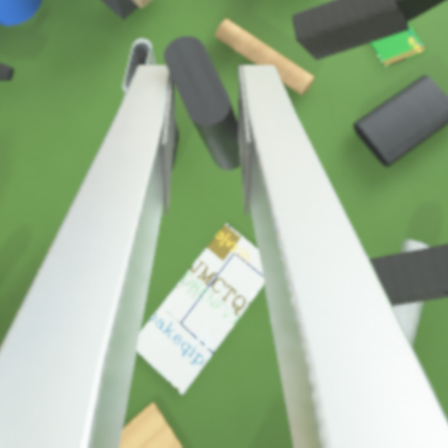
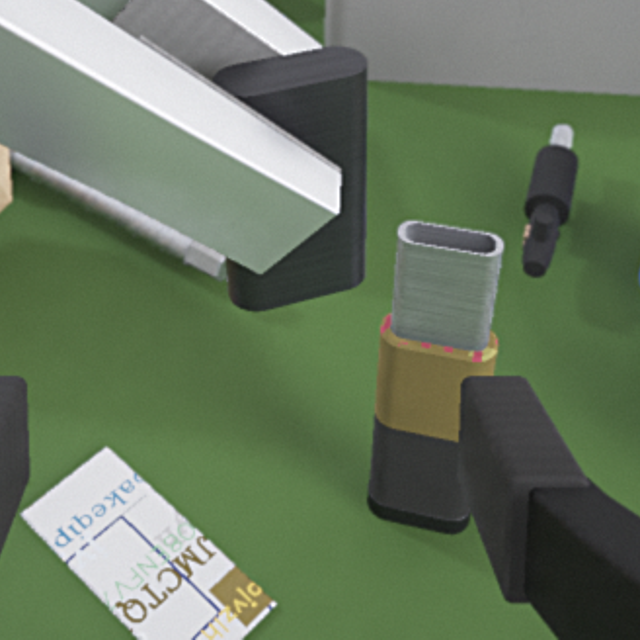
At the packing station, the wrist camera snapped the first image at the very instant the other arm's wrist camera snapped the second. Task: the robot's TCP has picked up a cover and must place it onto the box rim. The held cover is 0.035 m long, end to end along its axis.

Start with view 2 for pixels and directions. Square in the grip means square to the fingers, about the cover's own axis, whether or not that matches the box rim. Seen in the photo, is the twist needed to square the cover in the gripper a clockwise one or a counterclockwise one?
It's a clockwise twist.
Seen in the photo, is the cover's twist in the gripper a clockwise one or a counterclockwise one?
It's a counterclockwise twist.
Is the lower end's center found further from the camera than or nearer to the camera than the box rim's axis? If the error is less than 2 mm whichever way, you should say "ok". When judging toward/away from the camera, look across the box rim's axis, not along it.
Nearer
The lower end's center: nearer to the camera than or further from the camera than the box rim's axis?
Nearer
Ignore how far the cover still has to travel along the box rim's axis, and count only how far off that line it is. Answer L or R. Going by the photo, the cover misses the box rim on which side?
L
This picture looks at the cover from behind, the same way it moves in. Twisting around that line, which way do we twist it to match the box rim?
Clockwise.
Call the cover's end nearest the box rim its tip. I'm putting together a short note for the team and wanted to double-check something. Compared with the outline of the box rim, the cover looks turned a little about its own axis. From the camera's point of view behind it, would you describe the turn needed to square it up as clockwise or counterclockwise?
Clockwise
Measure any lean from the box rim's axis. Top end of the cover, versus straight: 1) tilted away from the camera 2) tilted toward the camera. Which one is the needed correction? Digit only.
2
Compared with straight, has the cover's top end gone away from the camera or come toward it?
Away
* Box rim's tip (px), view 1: (137, 65)
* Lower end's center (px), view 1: (219, 131)
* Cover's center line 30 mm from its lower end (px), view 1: (199, 87)
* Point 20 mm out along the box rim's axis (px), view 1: (126, 32)
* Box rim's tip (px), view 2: (450, 238)
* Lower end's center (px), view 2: (297, 283)
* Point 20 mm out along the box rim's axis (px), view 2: (461, 142)
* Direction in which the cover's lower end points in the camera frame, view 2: [0.05, 0.86, 0.51]
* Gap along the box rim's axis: 1.15 cm
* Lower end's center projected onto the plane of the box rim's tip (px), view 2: (296, 337)
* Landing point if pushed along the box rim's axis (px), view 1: (220, 146)
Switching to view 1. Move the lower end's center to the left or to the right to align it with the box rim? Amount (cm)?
Left, 1.73 cm
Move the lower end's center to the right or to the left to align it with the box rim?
Left
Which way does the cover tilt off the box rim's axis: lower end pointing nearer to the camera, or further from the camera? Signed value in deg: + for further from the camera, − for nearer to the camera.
+1
